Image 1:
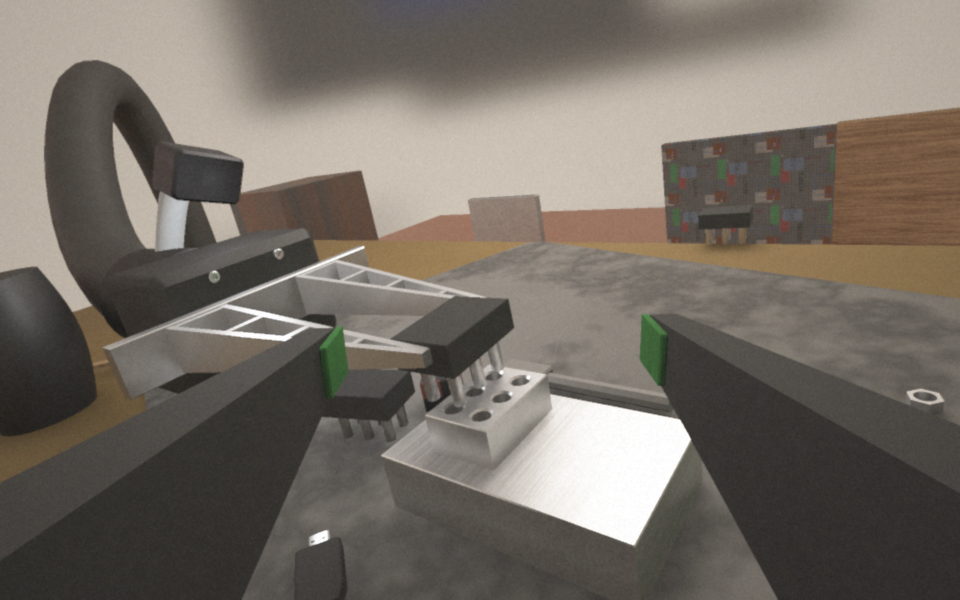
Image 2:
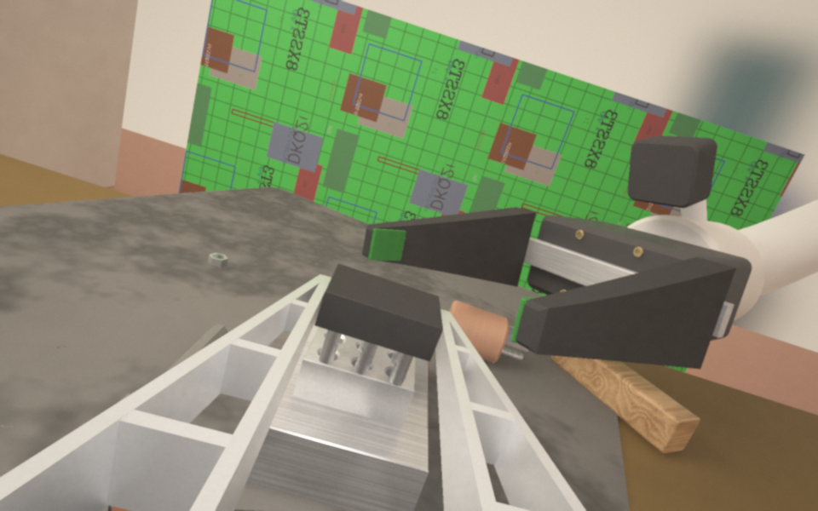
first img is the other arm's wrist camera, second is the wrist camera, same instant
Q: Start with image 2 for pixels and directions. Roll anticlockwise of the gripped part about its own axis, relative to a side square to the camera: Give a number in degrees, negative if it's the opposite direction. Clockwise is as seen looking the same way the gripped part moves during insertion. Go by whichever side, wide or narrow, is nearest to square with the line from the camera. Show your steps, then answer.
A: Across its bottom, its midline runs from [324, 349] to [401, 372]
Square to the camera, that would run from [324, 347] to [400, 374]
So it's rolled about 5° anticlockwise
=> +5
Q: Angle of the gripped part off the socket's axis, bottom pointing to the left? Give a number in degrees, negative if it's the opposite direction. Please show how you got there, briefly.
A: Bottom at [362, 361]
20 mm back along its center line: [381, 310]
If it were straight, that would be at [379, 309]
The difference has a component of 2.1 px to the right
At about 3.07 px/mm, that's 2.1 / 3.07 = 0.7 mm
Its upper end leans asin(0.7 / 20) = 2° that way, so its bottom points to the left
=> +2
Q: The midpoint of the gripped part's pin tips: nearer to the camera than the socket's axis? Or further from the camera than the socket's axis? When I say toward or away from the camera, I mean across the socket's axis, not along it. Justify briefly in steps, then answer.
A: Image 2: bottom at [362, 361], socket at [364, 354]
Image 1: bottom at [466, 382], socket at [487, 393]
Let g be the gap along the axis, d the offset away from image 2's camera, and s the offset to the right in image 2
s ≈ 0.1 mm
In image 2 it looks -2.1 mm out along the axis: 0.87 g + 0.49 d = -2.1
In image 1 it looks 5.4 mm out along the axis: 0.87 g - 0.33 d - 0.35 s = 5.4
Solving: g = 2.8 mm, d = -9.2 mm
=> Nearer
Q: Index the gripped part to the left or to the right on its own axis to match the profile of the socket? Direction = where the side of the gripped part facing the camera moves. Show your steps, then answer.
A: Across its bottom, its midline runs from [324, 349] to [401, 372]
Matched to the socket, that would run from [324, 348] to [401, 373]
So it's rolled about 2° to the right
=> Left
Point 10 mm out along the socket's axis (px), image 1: [482, 368]
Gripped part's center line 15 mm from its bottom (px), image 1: [457, 346]
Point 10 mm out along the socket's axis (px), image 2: [372, 330]
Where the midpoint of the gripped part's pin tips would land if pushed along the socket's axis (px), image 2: [360, 367]
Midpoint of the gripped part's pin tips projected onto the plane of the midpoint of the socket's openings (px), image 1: [468, 389]
